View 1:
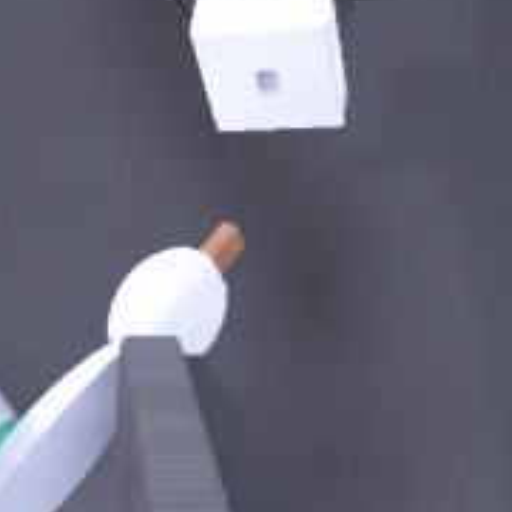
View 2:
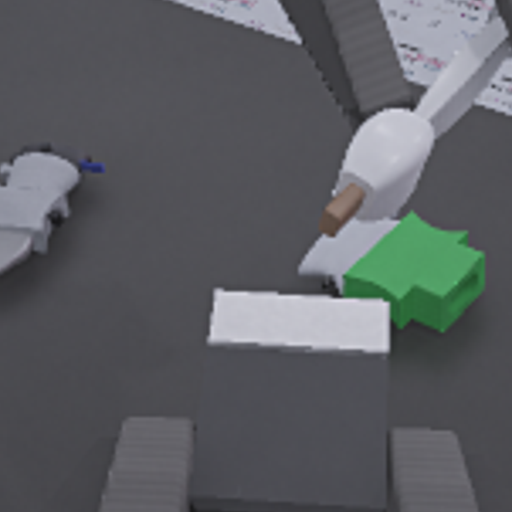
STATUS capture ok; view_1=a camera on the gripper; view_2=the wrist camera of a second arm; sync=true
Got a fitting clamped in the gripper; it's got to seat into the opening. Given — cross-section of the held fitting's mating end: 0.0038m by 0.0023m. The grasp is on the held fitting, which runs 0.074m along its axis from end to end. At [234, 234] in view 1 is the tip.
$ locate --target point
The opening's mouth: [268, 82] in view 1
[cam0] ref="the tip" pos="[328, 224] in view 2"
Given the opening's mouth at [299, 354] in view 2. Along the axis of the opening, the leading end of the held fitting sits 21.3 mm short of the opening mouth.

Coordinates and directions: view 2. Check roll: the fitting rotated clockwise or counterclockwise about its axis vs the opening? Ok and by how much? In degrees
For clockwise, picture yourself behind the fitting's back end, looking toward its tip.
Unclear from this view: probably between 3° counterclockwise and 33° counterclockwise. I'd look again from closer, or from another side.
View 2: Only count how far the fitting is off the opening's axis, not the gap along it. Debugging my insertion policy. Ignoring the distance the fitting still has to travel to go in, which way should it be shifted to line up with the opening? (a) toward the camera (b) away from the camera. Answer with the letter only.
a
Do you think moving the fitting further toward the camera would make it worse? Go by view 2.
No
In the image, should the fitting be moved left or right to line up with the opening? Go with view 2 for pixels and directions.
Left
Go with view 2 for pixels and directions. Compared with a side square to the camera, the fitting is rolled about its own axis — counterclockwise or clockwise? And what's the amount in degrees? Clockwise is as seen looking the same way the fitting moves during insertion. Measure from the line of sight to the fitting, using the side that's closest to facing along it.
Hard to tell from this view: somewhere between 25° clockwise and 6° counterclockwise. I'd look again from closer, or from another side.
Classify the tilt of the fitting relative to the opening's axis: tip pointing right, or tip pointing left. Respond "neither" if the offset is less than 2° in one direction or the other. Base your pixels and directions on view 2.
left
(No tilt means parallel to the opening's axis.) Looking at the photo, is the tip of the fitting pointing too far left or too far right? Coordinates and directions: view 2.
It's pointing too far left.
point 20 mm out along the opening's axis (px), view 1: [249, 212]
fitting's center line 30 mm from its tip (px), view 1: [63, 436]
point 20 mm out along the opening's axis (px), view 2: [310, 215]
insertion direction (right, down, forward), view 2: [-0.06, 0.73, -0.68]
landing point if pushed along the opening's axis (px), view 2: [319, 371]
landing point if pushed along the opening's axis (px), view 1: [255, 97]
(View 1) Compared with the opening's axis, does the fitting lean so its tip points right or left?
right
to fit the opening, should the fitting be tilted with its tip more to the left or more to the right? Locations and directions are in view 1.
left
